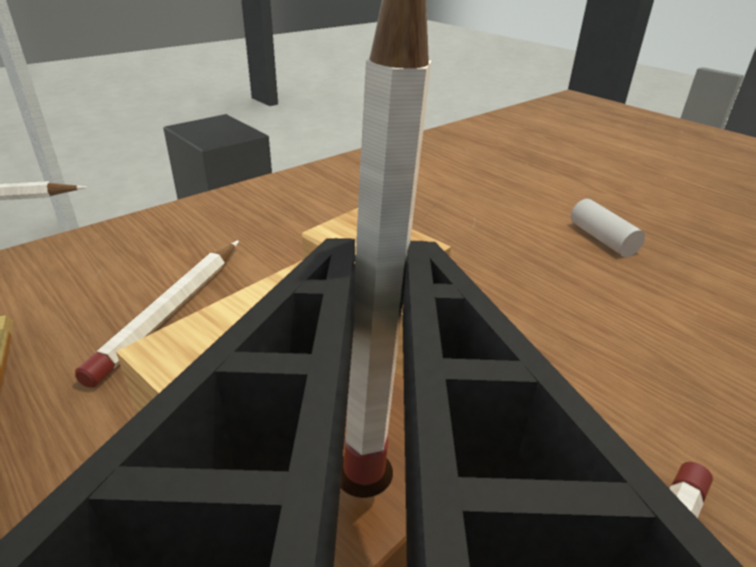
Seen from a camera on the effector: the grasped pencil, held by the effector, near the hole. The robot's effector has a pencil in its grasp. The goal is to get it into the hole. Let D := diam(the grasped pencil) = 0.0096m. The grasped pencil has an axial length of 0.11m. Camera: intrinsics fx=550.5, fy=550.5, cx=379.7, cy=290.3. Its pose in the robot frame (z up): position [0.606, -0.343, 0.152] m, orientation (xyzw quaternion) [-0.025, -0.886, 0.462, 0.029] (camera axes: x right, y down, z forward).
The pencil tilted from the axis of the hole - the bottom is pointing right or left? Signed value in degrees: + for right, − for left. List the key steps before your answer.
Bottom at (364, 469)
50 mm back along its center line: (379, 292)
If it were straight, that would be at (367, 291)
The difference has a component of 12.0 px right
At about 5.61 px/mm, that's 12.0 / 5.61 = 2.1 mm
Its rear end leans asin(2.1 / 50) = 2° that way, so its bottom points left
Answer: -2

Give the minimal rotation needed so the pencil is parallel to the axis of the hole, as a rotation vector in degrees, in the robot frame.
[1, 2, 0]

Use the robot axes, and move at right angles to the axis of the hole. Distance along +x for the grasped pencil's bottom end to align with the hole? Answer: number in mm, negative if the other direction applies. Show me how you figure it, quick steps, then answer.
Move right ≈ 0.0 mm, along [-1.00, 0.06, 0.00]
Move farther from the camera ≈ 5.3 mm, along [-0.06, -1.00, 0.00]
x: 0.0 × -1.0 + 5.3 × -0.06 = -0.3 mm
Answer: -0.3

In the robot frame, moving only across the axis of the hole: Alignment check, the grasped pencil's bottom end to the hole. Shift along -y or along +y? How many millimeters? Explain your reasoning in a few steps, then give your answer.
Move right ≈ 0.0 mm, along [-1.00, 0.06, 0.00]
Move farther from the camera ≈ 5.3 mm, along [-0.06, -1.00, 0.00]
y: 0.0 × 0.06 + 5.3 × -1.0 = -5.3 mm
Answer: 5.3 mm -y

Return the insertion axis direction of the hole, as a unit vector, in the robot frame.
[0.00, 0.00, -1.00]

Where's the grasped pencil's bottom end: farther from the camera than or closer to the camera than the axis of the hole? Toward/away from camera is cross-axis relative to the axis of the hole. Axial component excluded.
Closer

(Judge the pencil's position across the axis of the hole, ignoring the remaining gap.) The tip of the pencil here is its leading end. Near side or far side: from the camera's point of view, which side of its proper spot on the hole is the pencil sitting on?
Near side

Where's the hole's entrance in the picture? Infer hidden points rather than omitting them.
(364, 472)

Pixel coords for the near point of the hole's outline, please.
(363, 498)

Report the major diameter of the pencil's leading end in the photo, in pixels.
33

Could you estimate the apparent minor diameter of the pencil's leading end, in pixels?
27

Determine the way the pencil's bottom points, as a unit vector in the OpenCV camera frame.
[-0.07, 0.81, 0.58]

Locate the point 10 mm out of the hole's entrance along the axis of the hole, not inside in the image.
(364, 445)

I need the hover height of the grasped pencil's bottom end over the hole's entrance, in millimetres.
8.1

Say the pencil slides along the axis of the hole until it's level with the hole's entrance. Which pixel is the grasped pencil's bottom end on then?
(363, 490)
